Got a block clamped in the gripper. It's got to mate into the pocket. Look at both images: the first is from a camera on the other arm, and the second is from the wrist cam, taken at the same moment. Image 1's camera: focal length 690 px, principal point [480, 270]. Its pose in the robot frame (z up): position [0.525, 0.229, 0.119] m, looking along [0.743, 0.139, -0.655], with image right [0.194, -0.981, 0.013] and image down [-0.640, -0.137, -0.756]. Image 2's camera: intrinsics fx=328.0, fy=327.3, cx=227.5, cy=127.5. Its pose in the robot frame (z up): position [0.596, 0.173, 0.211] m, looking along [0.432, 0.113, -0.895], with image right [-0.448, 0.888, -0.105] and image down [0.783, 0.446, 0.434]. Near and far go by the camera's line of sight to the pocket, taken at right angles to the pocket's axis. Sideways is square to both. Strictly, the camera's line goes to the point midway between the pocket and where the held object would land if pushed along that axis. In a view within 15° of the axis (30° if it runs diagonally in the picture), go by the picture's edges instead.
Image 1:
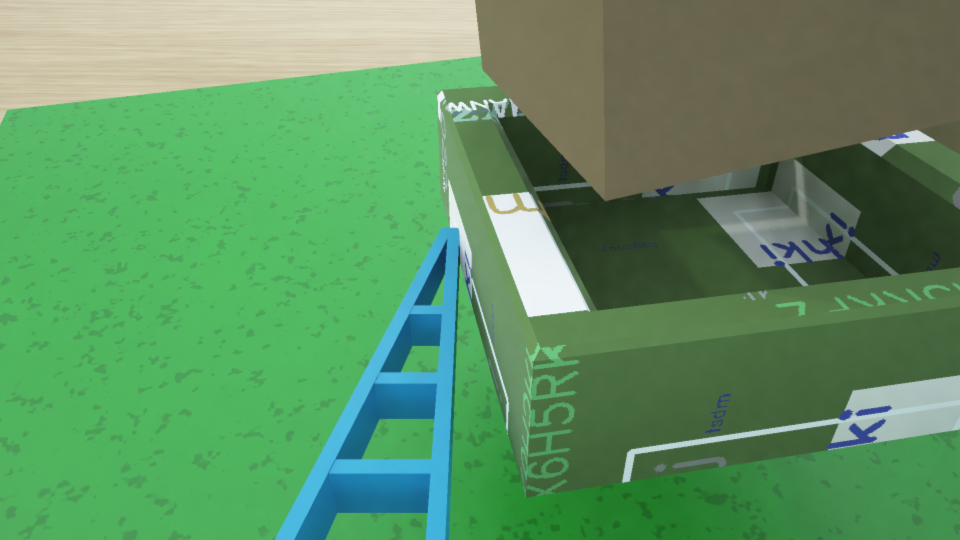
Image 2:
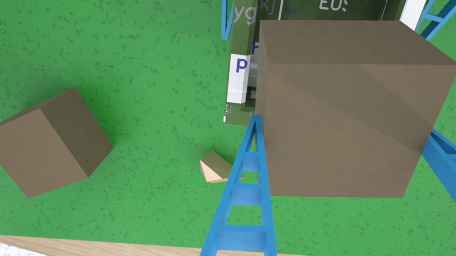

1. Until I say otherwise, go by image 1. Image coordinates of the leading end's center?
[701, 85]

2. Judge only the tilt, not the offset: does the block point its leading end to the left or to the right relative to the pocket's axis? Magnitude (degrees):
Right, 6°

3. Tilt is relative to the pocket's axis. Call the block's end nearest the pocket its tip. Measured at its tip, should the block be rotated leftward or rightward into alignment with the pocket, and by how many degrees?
Leftward, 6°

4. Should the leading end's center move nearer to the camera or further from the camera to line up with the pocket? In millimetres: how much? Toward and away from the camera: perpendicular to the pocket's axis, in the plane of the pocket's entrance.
Nearer, 4.2 mm

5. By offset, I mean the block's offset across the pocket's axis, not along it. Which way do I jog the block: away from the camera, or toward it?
toward

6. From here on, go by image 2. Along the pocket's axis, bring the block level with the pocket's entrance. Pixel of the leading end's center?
[316, 73]

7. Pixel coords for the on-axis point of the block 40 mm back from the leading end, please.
[344, 138]

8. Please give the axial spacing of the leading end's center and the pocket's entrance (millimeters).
10.0 mm

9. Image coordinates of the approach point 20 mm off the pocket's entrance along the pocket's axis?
[319, 78]

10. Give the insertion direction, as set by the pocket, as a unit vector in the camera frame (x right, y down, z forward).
[0.12, -0.52, 0.84]

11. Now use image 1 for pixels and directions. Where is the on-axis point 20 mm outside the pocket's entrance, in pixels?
[750, 27]

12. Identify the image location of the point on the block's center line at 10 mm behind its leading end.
[706, 15]

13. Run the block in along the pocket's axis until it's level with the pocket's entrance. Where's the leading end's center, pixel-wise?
[689, 148]

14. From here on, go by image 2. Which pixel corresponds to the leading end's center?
[318, 82]

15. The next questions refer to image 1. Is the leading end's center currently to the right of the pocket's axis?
No

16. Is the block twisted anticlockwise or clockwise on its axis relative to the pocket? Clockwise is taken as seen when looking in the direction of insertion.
Anticlockwise

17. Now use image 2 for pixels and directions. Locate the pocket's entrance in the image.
[314, 60]

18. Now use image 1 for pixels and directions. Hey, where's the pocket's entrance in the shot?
[721, 164]

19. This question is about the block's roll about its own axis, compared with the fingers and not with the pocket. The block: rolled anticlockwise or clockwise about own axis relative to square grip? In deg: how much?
0°

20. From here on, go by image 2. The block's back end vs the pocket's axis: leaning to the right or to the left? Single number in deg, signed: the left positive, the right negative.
-4
